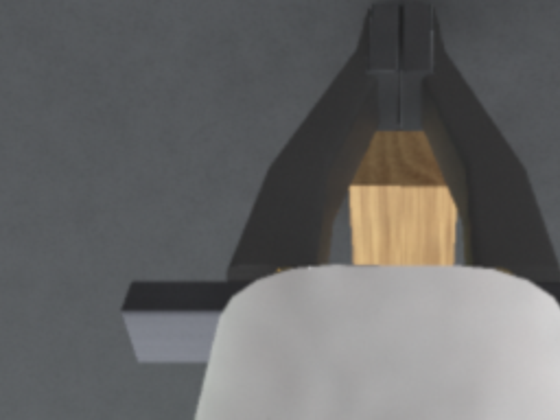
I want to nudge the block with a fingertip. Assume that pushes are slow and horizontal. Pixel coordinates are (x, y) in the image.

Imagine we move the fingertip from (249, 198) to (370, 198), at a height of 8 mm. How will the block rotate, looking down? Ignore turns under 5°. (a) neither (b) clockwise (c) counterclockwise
a
